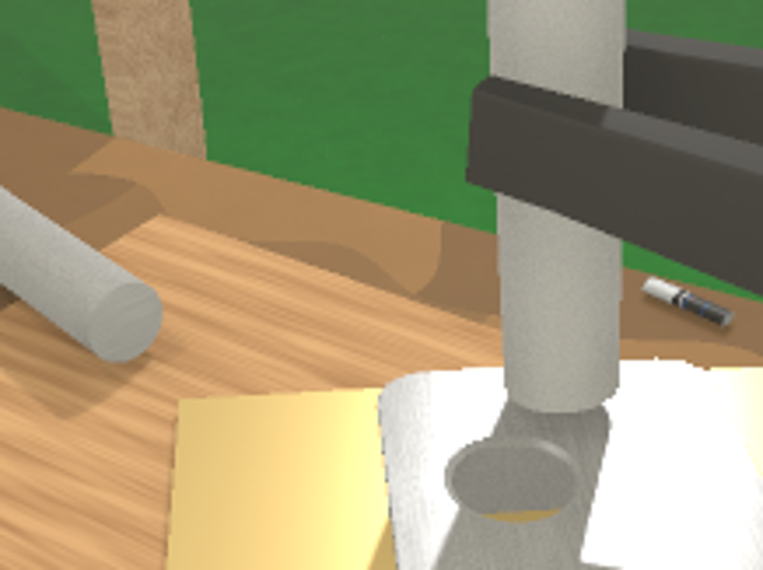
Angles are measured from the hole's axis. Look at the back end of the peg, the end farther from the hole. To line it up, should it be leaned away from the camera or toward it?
Toward it
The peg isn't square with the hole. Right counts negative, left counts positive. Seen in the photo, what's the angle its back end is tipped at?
5°
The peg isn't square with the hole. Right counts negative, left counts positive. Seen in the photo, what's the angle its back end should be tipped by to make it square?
-5°
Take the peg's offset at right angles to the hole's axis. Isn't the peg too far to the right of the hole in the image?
Yes
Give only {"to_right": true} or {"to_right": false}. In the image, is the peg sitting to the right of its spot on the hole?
{"to_right": true}
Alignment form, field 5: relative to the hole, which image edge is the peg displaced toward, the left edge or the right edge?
Right edge
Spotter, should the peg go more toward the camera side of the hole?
Yes
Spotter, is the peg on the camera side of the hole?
No
